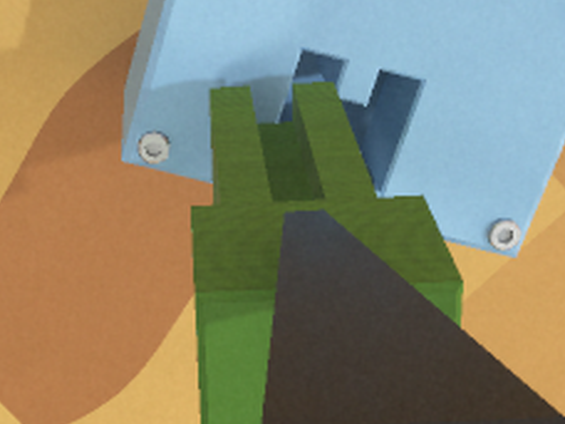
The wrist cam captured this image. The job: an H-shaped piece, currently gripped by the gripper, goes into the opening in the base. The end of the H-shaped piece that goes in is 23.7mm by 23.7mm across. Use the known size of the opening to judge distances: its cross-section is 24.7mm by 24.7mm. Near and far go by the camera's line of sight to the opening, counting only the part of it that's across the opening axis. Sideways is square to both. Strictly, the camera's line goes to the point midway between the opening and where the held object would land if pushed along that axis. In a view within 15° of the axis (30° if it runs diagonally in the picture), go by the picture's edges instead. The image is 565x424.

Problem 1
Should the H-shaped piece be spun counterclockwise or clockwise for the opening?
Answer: Clockwise

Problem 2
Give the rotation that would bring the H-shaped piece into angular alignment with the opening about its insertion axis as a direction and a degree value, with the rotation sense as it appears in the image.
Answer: clockwise 18 deg

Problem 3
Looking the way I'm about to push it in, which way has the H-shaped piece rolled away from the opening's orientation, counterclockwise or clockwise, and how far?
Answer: Counterclockwise, 18°.

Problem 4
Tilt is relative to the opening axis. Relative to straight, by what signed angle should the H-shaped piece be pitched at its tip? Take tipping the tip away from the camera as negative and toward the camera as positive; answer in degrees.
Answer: -2°

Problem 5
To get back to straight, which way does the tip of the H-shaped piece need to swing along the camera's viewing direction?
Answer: Away from the camera

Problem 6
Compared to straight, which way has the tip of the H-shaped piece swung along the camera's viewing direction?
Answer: Toward the camera

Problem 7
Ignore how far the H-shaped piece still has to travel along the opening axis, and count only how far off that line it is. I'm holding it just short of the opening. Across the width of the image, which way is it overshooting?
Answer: To the left.

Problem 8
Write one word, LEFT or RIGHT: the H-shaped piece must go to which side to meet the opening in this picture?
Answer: RIGHT

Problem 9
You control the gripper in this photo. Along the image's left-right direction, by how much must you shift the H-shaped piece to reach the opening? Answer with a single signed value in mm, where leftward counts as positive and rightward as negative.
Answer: -14.2 mm
